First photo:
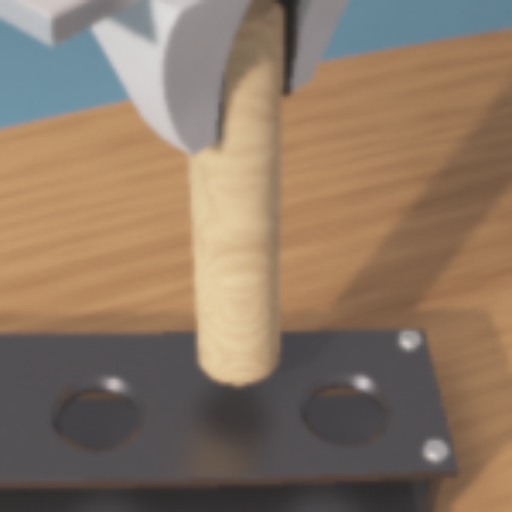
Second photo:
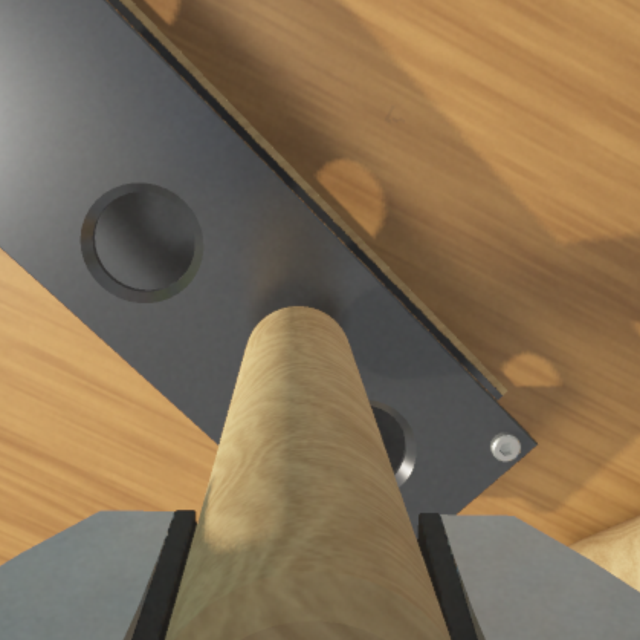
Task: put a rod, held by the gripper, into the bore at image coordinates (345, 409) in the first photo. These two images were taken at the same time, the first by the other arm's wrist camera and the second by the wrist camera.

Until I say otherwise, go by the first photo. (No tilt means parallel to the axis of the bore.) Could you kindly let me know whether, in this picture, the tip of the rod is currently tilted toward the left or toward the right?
The tip is tilted toward the right.
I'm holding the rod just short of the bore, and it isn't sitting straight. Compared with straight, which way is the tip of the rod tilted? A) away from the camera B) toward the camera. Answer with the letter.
B
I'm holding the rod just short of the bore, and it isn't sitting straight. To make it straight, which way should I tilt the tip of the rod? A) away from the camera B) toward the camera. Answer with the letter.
A
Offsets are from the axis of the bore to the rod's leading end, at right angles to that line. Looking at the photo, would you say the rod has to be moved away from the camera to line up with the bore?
No
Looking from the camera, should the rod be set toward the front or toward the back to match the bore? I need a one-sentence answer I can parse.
It should be set toward the front.
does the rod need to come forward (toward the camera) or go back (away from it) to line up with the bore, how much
forward, 2 mm
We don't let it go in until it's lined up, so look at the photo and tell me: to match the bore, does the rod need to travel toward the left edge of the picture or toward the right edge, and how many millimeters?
Toward the right edge, 29 mm
